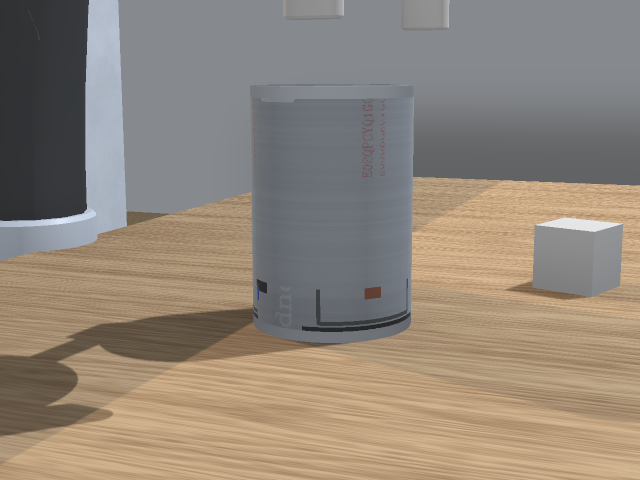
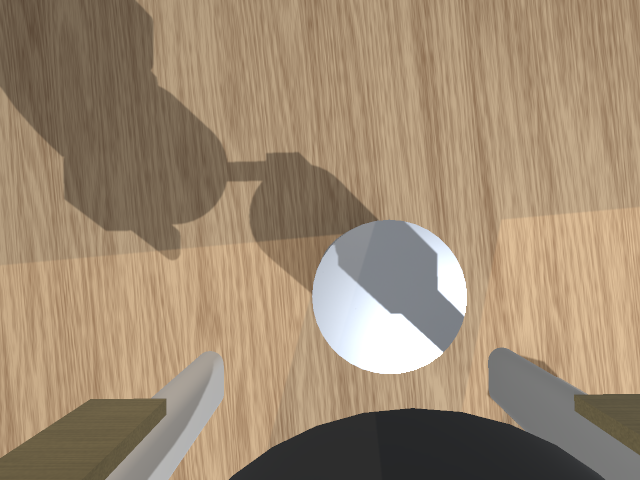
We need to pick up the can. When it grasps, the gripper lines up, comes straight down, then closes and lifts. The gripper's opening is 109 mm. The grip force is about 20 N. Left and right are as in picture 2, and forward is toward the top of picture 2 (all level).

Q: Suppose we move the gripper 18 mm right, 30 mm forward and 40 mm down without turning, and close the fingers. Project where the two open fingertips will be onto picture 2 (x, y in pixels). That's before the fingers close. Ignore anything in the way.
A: [280, 293] and [491, 290]

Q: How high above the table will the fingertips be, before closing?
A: 95 mm

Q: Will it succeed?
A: Yes.

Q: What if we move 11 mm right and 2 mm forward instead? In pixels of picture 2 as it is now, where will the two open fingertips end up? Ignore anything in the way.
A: [250, 373] and [514, 370]

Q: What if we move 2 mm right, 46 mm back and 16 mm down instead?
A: [238, 466] and [478, 465]

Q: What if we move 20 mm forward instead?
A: [224, 330] and [487, 326]

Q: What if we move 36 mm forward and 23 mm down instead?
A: [237, 285] and [467, 282]

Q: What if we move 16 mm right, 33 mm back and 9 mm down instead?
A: [265, 445] and [515, 444]

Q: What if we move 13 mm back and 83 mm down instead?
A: [259, 353] and [433, 351]

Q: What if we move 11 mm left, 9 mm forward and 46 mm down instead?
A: [226, 331] and [430, 329]

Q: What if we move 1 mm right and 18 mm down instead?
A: [237, 364] and [474, 361]
